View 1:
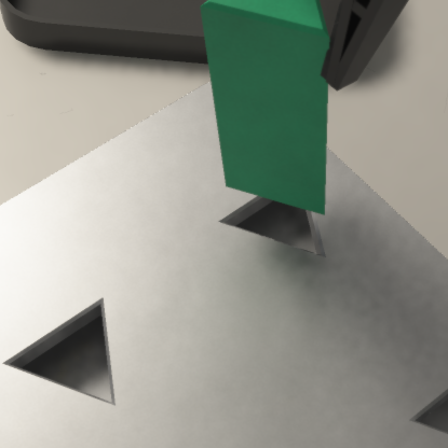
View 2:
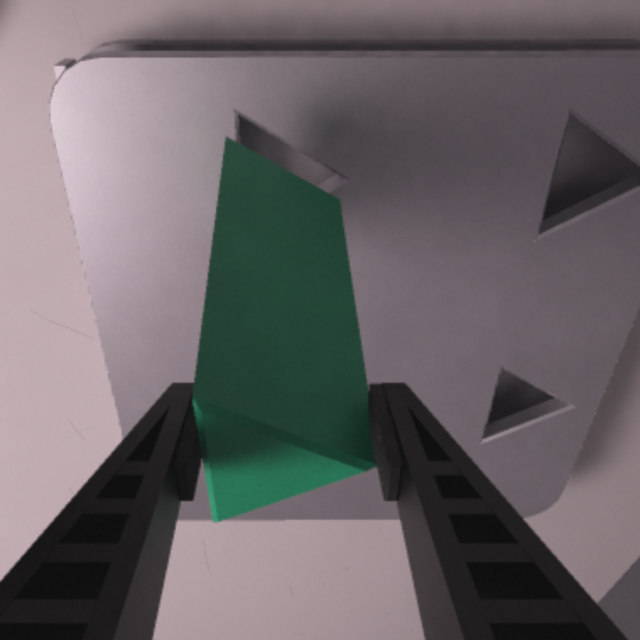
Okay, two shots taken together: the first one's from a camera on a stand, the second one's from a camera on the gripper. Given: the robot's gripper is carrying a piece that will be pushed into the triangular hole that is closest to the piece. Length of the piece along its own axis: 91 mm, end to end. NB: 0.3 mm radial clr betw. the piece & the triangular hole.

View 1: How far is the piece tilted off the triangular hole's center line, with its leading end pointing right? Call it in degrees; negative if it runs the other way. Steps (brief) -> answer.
Leading end at [284, 177]
50 mm back along its center line: [281, 87]
If it were straight, that would be at [298, 73]
The difference has a component of 15.6 px left
At about 3.54 px/mm, that's 15.6 / 3.54 = 4.4 mm
Its tail end leans asin(4.4 / 50) = 5° that way, so its leading end points right
Answer: +5

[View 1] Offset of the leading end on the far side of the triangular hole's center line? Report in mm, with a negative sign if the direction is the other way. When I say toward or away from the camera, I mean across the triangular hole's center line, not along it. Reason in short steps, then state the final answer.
View 1: leading end at [284, 177], triangular hole at [282, 214]
View 2: leading end at [266, 197], triangular hole at [275, 180]
Let g be the gap along the axis, d the offset away from view 1's camera, and s the offset to the right in view 1
s ≈ -0.8 mm
In view 1 it looks 11.8 mm out along the axis: 0.57 g + 0.82 d = 11.8
In view 2 it looks 4.5 mm out along the axis: 0.32 g - 0.67 d - 0.67 s = 4.5
Solving: g = 17.3 mm, d = 2.4 mm
Answer: +2.4

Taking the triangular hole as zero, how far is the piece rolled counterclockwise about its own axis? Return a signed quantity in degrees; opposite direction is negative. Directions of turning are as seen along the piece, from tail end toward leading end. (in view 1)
0

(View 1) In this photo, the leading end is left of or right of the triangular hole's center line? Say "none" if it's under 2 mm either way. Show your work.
Leading end at [284, 177], triangular hole at [282, 214]
Gap along the axis ≈ 17.3 mm
Pushed straight in, it lands at [280, 208]
Its miss has a component of 2.3 px left
Scale that way ≈ 2.96 px/mm
Offset = 2.3 / 2.96 = 0.8 mm
Answer: none

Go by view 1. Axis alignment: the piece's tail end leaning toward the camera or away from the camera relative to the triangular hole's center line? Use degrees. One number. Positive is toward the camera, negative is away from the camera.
+6

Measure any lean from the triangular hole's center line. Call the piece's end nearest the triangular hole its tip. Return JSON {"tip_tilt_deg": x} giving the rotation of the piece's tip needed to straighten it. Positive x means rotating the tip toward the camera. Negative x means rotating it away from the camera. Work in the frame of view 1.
{"tip_tilt_deg": 6}
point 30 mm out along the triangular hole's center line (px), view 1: [289, 160]
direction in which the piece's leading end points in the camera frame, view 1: [0.08, 0.45, 0.89]
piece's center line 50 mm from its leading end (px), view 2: [265, 315]
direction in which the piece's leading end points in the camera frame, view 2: [-0.02, -0.73, 0.68]
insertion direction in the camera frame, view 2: [-0.01, -0.63, 0.78]
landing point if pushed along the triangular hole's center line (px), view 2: [268, 175]

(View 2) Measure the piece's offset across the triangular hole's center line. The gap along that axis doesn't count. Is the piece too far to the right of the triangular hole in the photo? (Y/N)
N
